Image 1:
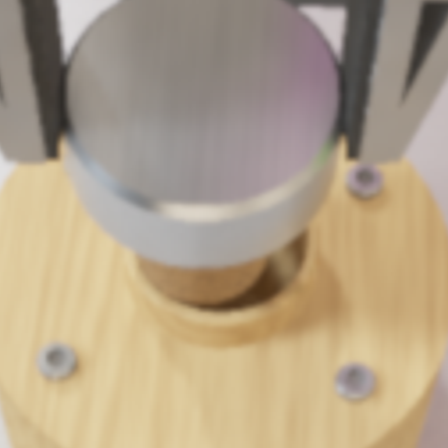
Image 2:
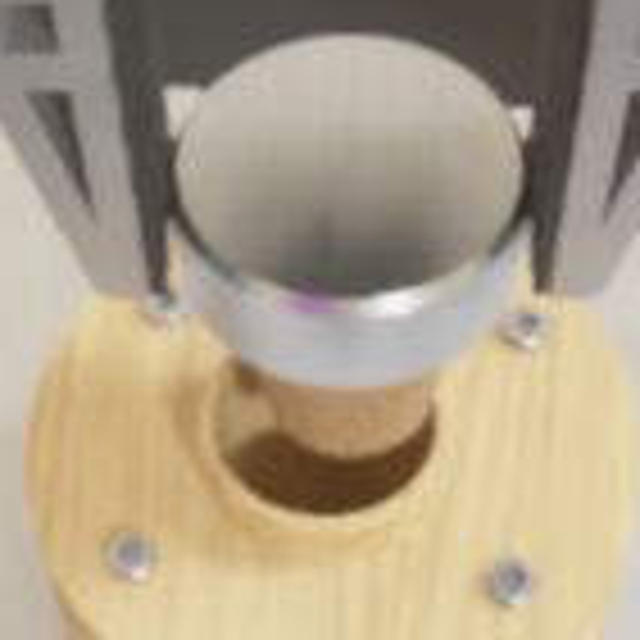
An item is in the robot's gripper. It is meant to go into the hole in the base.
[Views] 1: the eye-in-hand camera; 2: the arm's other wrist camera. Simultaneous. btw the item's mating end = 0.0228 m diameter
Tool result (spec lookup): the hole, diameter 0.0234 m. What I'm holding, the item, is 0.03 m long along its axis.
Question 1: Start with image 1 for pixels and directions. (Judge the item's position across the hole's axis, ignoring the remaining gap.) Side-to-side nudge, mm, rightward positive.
2.5 mm

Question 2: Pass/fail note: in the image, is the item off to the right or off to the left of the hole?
Off to the left

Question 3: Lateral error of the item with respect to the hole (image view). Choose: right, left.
Left

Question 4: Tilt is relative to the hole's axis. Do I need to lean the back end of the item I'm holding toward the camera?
No.

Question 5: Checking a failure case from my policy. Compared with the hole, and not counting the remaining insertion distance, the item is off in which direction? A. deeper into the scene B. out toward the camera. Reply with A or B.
B
